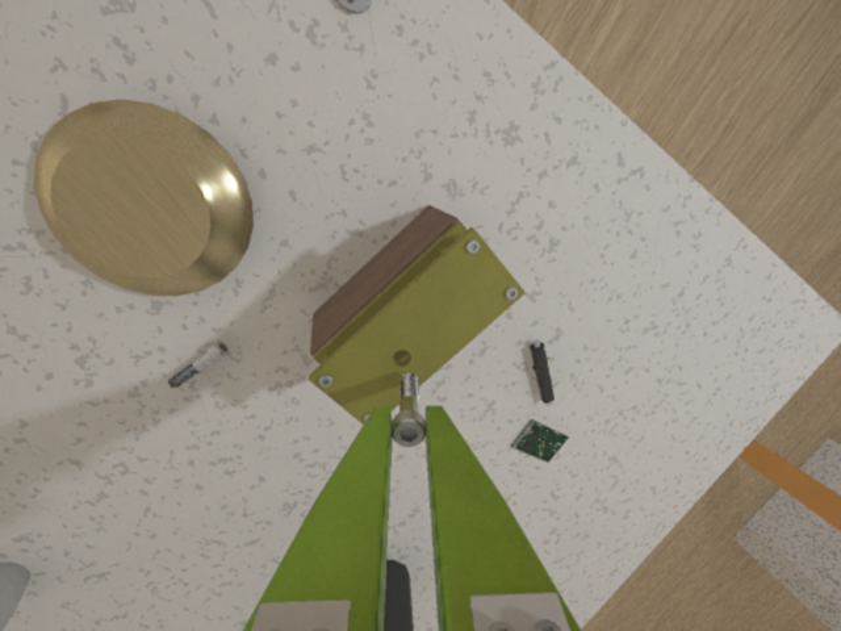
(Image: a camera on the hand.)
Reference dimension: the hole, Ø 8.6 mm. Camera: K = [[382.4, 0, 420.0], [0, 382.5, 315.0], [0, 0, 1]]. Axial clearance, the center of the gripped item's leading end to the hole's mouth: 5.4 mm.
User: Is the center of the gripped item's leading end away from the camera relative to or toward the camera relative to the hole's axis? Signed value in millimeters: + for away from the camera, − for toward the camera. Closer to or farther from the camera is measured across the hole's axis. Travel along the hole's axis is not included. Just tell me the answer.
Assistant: 9.0

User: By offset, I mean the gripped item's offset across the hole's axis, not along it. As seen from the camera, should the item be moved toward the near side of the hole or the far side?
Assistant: near
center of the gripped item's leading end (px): (409, 380)
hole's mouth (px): (402, 358)
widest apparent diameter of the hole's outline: 19 px
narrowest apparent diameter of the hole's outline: 17 px
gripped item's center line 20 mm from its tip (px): (409, 404)
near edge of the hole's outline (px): (399, 350)
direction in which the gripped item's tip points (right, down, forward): [-0.02, -0.34, 0.94]
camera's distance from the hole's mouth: 17.8 cm
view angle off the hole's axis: 25.8°
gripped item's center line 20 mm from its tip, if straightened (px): (416, 403)
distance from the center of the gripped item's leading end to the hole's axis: 9.0 mm
